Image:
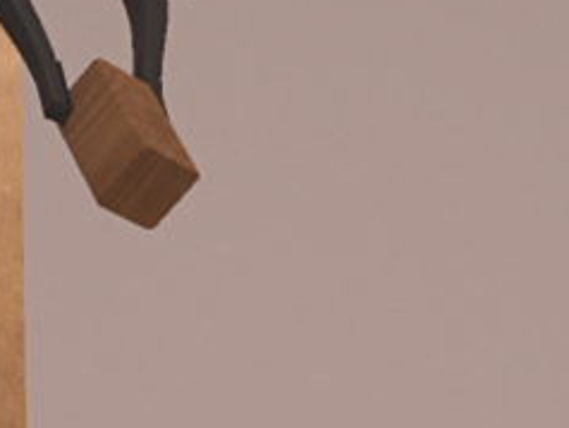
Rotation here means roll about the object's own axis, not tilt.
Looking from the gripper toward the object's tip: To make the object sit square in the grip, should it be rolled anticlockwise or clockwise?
clockwise
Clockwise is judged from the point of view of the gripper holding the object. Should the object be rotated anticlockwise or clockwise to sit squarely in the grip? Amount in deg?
18° clockwise
